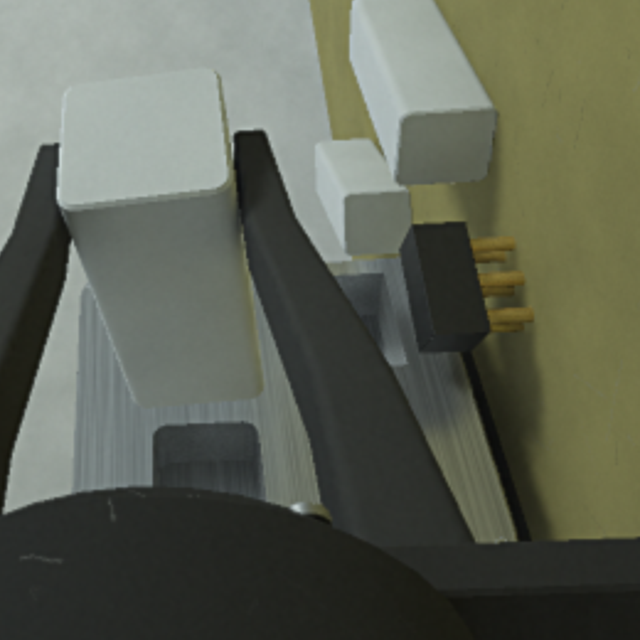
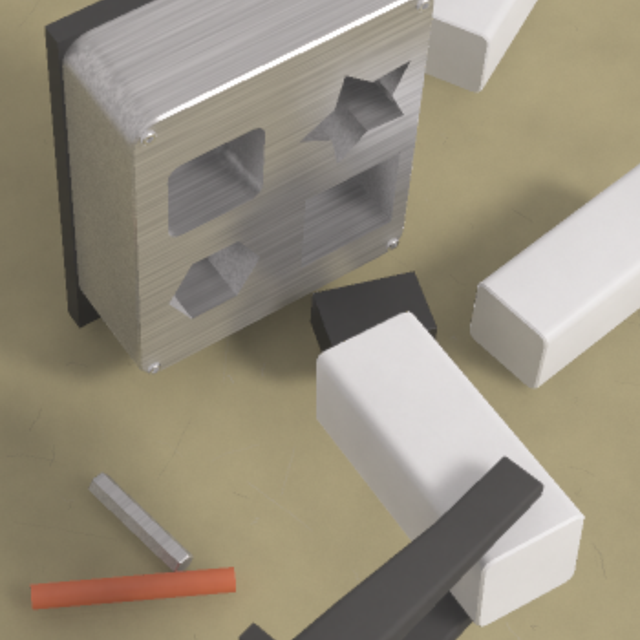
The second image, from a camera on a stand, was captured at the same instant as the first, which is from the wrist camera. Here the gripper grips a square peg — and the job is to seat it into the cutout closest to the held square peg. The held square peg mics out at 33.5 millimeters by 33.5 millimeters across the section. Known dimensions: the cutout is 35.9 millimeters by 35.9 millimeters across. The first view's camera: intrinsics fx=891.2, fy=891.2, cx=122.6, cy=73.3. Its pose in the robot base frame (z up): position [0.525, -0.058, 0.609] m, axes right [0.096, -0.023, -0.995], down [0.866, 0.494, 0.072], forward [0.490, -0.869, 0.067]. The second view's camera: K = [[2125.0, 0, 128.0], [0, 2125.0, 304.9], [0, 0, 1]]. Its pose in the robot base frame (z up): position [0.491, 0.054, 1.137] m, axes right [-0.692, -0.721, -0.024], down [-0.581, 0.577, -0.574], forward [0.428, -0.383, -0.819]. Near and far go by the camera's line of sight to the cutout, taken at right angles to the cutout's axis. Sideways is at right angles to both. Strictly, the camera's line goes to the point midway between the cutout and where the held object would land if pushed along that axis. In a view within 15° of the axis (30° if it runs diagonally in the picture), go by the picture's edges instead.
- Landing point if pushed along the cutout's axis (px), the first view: (206, 478)
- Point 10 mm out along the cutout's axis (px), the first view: (207, 462)
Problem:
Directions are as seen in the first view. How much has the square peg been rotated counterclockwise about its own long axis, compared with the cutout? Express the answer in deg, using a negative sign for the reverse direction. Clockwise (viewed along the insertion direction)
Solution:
0
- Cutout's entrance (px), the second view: (216, 183)
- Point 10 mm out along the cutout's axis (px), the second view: (233, 204)
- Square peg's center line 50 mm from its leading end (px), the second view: (459, 484)
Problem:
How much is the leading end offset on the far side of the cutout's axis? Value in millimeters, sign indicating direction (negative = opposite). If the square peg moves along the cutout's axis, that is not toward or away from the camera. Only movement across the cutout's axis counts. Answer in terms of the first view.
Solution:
-0.6
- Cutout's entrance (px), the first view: (208, 476)
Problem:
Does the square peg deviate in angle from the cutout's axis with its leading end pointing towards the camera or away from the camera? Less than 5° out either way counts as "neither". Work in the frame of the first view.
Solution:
neither
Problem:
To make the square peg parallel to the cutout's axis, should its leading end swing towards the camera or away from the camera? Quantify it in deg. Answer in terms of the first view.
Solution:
Towards, 2°
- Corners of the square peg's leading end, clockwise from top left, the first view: (134, 296), (249, 284), (263, 396), (135, 407)
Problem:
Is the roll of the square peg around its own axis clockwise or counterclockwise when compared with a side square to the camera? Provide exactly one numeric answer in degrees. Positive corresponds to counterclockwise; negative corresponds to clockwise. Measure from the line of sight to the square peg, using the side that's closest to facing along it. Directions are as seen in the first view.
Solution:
-9
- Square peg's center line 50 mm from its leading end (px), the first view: (166, 232)
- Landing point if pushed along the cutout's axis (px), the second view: (214, 182)
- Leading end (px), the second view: (362, 365)
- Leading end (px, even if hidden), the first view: (194, 343)
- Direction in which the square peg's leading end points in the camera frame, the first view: [0.18, 0.70, 0.69]
